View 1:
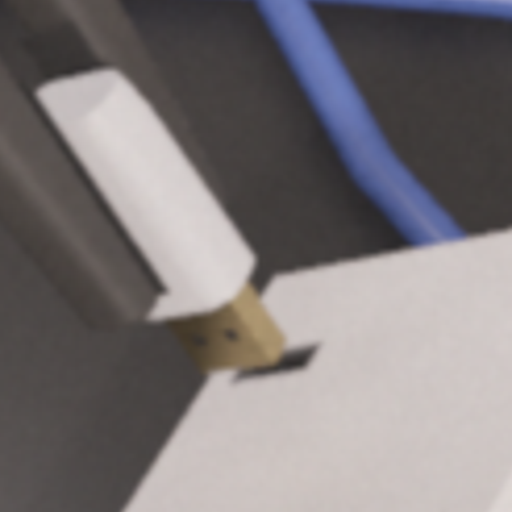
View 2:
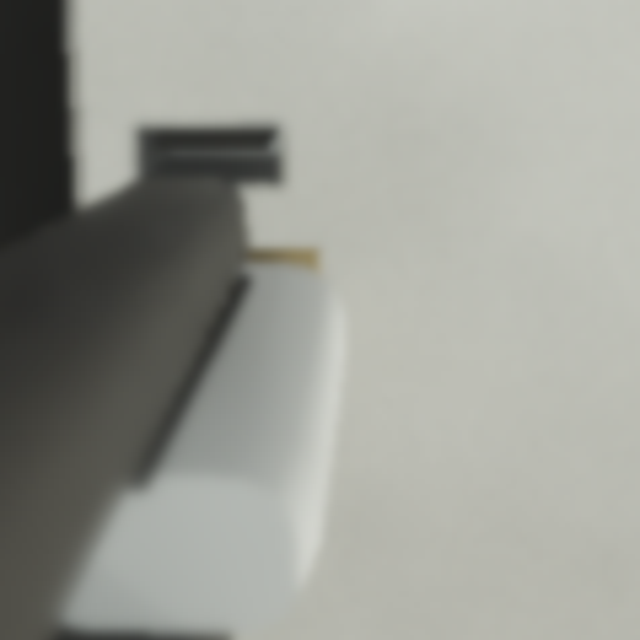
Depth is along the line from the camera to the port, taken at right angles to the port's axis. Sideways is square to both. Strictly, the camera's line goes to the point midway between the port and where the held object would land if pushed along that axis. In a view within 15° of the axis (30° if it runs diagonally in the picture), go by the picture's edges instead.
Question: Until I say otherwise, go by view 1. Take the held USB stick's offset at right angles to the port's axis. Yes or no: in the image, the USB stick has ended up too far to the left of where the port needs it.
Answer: Yes
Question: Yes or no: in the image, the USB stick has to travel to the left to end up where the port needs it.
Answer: No
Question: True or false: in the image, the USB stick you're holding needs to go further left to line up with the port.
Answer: False
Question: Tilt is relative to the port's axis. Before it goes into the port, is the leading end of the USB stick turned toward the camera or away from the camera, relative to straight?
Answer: away
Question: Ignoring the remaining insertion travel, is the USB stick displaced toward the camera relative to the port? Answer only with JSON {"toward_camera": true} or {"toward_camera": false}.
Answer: {"toward_camera": true}
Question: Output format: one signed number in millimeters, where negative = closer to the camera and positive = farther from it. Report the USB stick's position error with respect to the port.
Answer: -8
